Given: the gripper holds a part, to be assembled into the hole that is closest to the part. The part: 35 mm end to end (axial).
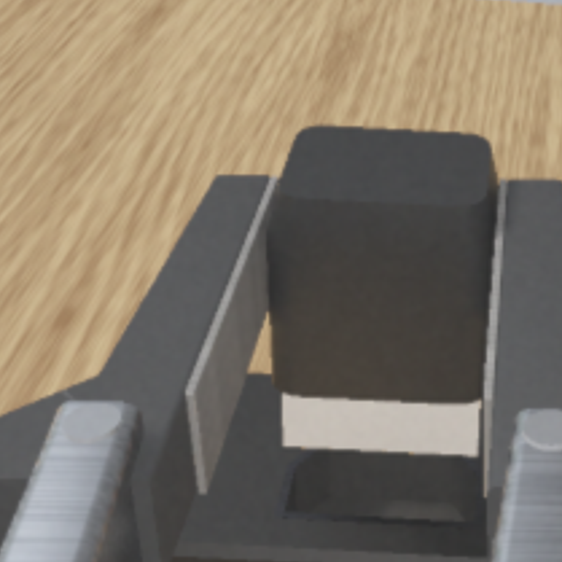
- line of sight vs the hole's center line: 48 deg
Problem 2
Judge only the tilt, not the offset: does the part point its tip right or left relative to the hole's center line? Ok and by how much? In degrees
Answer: 0 deg
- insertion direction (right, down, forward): [-0.06, 0.89, 0.45]
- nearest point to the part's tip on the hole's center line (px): (386, 416)
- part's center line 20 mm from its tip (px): (387, 277)
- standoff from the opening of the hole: 9.8 mm
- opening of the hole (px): (385, 479)
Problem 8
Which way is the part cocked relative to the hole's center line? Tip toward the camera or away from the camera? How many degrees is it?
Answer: 0 deg
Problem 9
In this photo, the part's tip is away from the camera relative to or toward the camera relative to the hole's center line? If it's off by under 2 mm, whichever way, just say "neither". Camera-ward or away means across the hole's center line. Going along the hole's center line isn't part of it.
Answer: neither
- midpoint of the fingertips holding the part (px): (391, 220)
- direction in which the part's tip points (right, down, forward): [-0.06, 0.89, 0.45]
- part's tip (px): (386, 416)
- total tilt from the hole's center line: 0 deg
